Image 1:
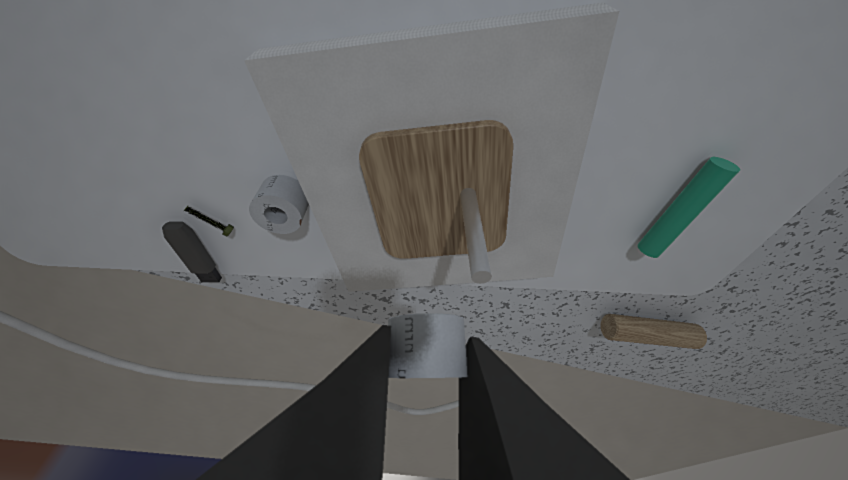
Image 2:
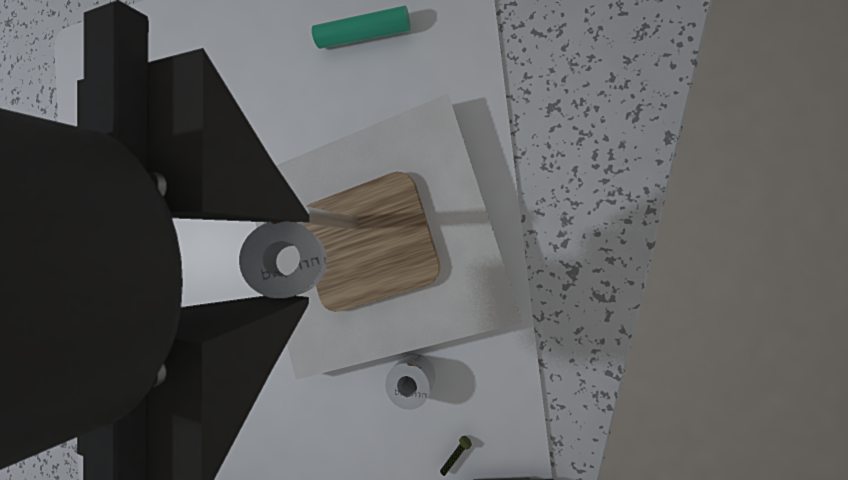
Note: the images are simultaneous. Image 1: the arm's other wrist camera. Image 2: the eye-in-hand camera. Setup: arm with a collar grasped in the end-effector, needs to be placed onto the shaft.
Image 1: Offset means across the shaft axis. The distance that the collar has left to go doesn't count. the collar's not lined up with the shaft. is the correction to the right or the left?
to the right

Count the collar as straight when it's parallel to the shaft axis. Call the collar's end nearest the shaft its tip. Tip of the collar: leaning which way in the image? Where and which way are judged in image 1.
Right

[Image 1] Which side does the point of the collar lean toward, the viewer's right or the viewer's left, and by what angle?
The viewer's right, 2.1°

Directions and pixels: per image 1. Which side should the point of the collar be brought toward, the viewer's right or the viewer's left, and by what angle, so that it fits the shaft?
The viewer's left, 2.1°

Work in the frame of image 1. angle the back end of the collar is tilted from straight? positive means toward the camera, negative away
-24.0°
